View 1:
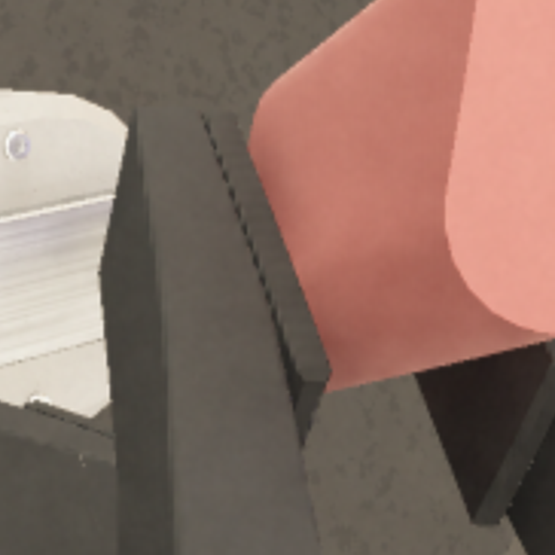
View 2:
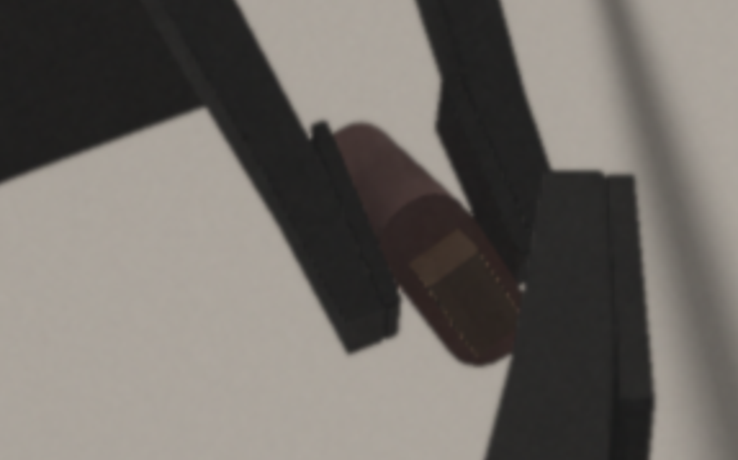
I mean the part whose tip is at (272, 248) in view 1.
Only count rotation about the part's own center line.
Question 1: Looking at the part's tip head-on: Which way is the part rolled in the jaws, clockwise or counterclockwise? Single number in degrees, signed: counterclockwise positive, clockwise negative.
16
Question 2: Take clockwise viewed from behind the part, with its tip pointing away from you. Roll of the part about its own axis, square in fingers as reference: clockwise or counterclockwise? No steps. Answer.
clockwise
